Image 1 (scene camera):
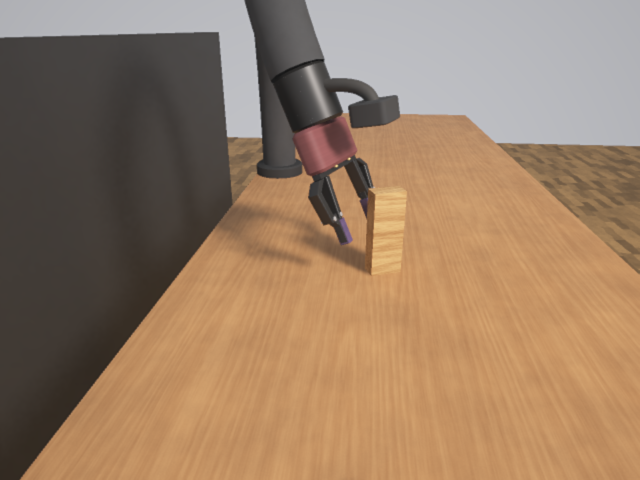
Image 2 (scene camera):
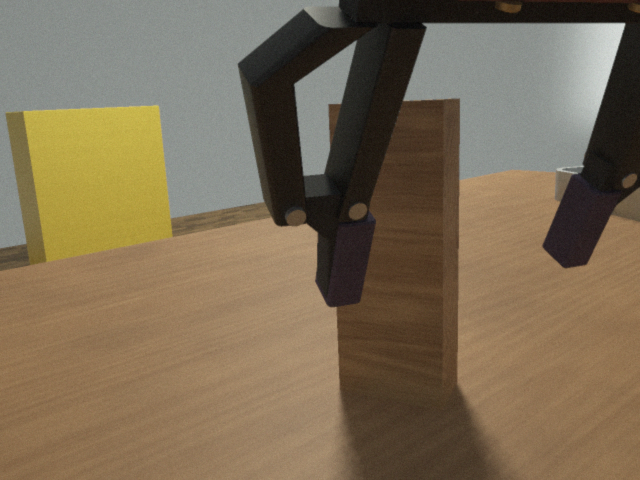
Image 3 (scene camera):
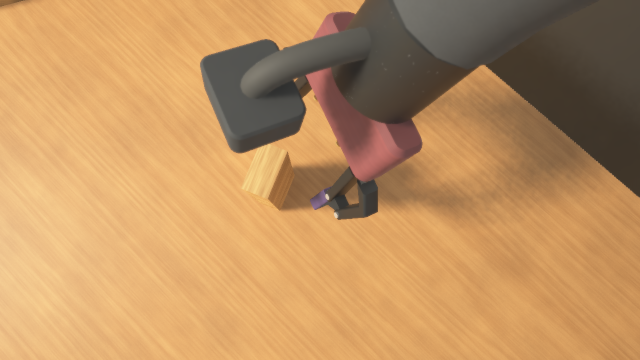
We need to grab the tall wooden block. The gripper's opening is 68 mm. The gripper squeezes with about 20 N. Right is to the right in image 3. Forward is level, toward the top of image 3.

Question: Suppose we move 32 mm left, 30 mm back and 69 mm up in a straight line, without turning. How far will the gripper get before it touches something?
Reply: All the way
